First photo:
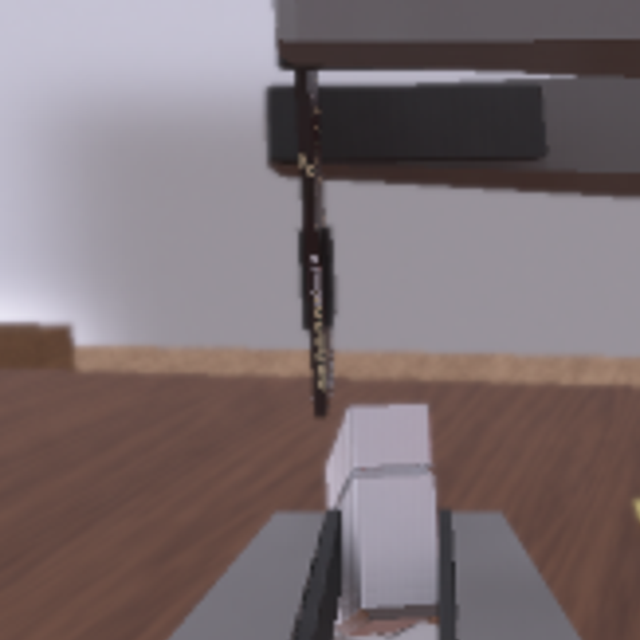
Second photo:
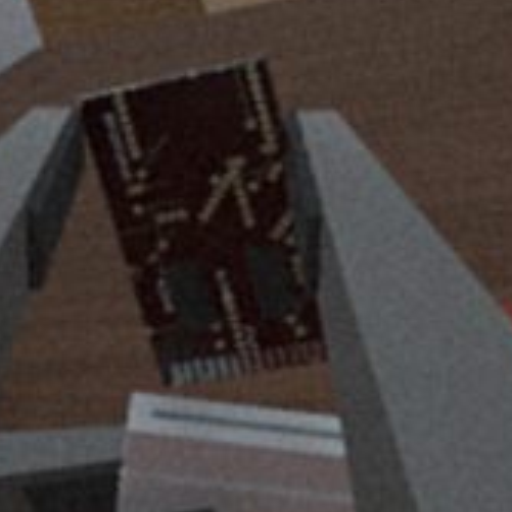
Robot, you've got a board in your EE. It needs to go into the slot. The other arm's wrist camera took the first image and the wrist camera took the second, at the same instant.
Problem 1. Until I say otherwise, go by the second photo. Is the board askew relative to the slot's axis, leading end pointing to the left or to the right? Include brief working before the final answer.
Leading end at (253, 371)
50 mm back along its center line: (172, 90)
If it were straight, that would be at (300, 86)
The difference has a component of 125.3 px to the left
At about 6.48 px/mm, that's 125.3 / 6.48 = 19.3 mm
Its rear end leans asin(19.3 / 50) = 23° that way, so its leading end points to the right
Answer: right

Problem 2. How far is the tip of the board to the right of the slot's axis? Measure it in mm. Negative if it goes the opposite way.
-0.6

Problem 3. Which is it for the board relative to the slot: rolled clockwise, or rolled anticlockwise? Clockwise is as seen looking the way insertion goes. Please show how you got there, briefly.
Across its leading end, its midline runs from (165, 385) to (345, 356)
Matched to the slot, that would run from (163, 392) to (345, 349)
So it's rolled about 7° clockwise
Answer: clockwise

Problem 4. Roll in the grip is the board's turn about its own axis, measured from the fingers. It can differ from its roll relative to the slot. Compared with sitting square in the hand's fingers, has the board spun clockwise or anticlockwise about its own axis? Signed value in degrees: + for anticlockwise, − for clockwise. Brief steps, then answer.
Across its leading end, its midline runs from (165, 385) to (345, 356)
Square in the fingers, that would run from (163, 392) to (345, 349)
So it's rolled about 7° clockwise
Answer: -7

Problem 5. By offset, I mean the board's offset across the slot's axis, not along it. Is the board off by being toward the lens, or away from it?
Away from the lens, 5.6 mm.
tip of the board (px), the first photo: (325, 396)
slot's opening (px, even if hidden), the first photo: (371, 439)
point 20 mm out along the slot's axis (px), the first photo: (361, 293)
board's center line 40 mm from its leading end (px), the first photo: (307, 82)
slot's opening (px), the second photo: (249, 425)
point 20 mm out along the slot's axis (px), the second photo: (267, 314)
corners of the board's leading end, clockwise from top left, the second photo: (165, 382), (345, 353), (345, 359), (164, 388)
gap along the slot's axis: 6.0 mm
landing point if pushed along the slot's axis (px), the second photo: (248, 402)
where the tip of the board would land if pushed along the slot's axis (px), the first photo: (327, 441)

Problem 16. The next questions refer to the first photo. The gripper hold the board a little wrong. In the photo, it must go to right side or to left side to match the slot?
Right side

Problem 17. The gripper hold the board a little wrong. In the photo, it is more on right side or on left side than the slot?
Left side

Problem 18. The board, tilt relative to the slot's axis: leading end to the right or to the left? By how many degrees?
0°
